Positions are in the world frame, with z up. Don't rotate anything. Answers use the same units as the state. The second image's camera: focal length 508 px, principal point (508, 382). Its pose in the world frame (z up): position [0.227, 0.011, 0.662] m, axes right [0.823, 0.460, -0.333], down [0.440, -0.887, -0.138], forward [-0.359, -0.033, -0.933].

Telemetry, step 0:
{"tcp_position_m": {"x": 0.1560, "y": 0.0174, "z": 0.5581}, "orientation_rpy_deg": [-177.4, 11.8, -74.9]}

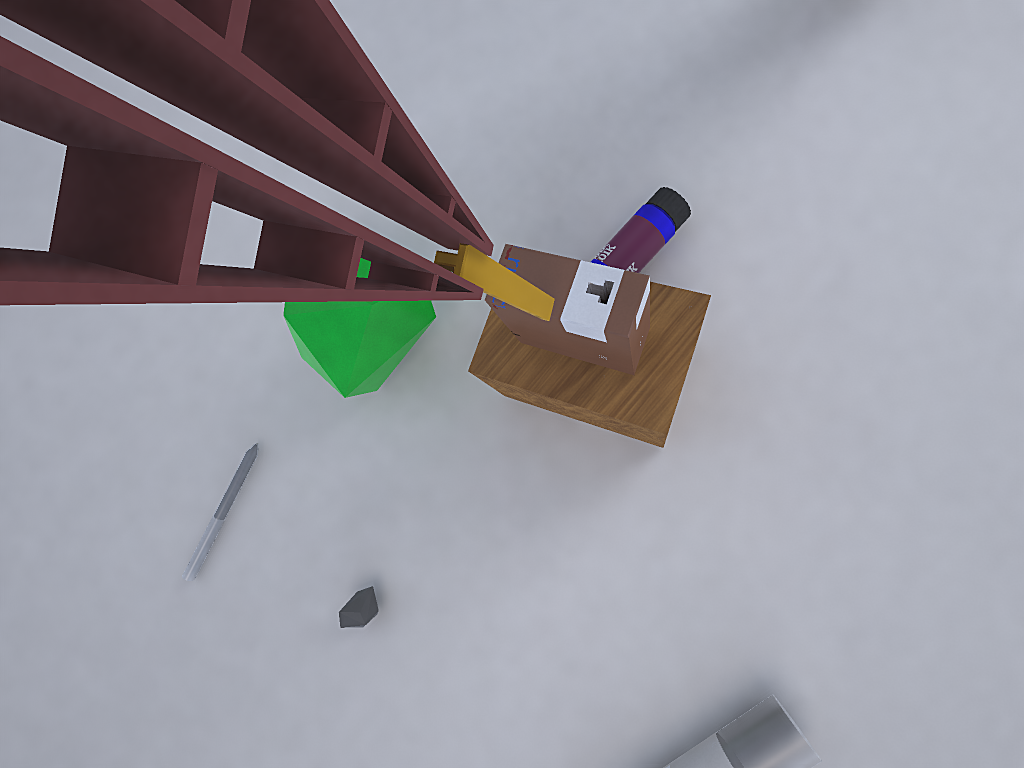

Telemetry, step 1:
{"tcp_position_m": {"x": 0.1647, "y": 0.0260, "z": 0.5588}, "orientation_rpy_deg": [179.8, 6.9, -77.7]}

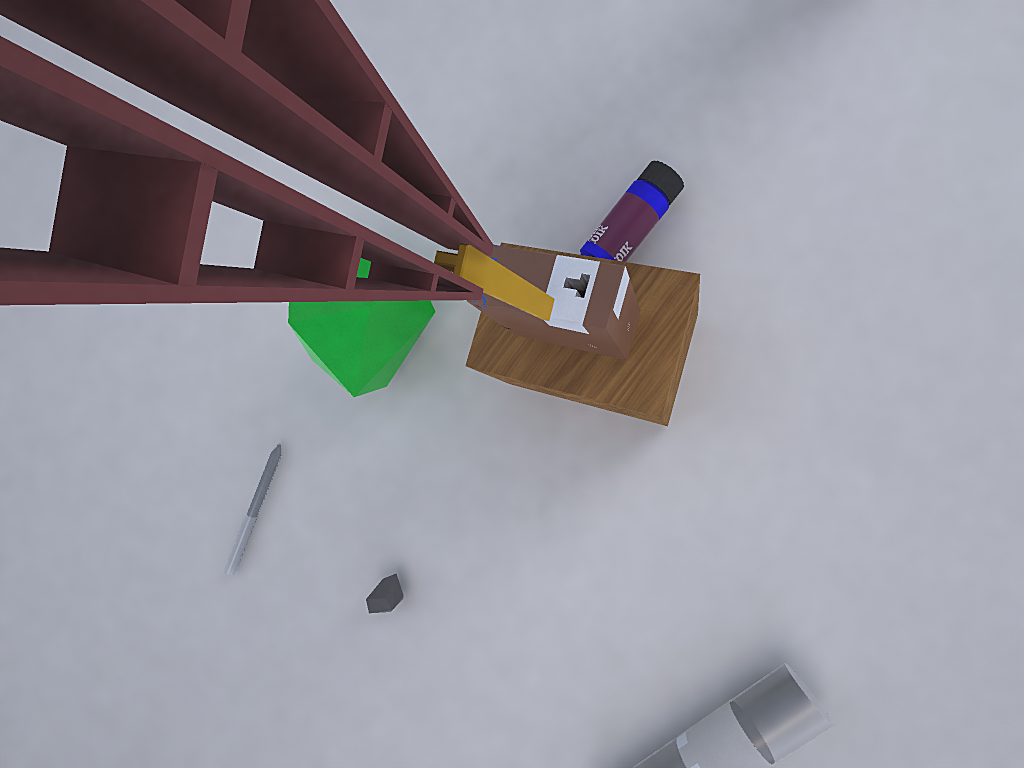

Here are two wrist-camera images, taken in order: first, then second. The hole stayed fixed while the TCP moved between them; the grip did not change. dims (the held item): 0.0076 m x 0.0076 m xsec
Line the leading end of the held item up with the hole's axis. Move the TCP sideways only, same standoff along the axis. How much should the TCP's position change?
{"x": 0.0028, "y": 0.0141, "z": 0.0000}

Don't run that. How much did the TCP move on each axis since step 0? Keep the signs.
{"x": 0.0087, "y": 0.0086, "z": 0.0007}

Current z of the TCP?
0.5588 m

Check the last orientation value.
[179.8, 6.9, -77.7]

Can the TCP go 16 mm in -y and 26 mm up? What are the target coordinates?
{"x": 0.1647, "y": 0.0100, "z": 0.5848}
